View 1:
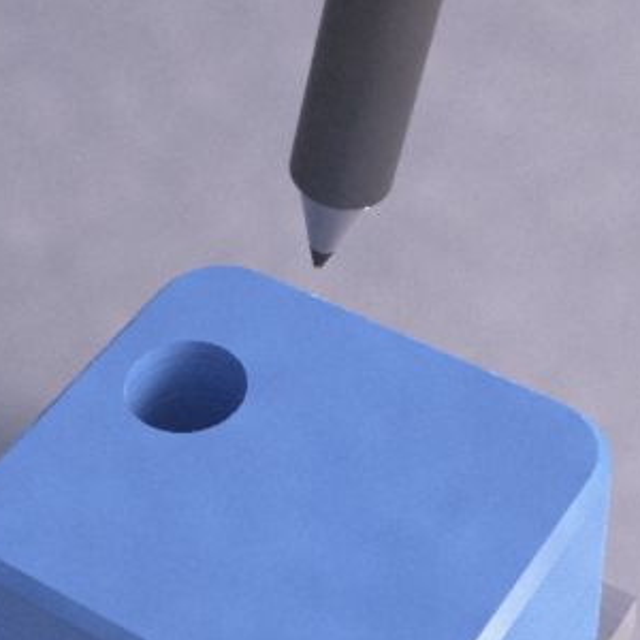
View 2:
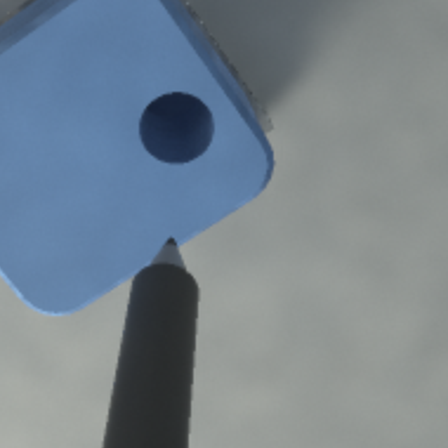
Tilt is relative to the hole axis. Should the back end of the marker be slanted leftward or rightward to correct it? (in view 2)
It should be slanted rightward.
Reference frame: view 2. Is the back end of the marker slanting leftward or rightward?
It slants leftward.
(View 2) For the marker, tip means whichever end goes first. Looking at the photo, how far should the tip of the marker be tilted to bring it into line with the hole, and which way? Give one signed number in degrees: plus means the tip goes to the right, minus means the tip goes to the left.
-9°
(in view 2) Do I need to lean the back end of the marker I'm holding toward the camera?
Yes.
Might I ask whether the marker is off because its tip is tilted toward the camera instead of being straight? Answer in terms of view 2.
Yes
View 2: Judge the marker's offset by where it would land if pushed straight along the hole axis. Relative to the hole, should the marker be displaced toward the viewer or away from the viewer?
Toward the viewer
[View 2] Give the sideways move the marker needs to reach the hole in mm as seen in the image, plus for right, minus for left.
+5 mm
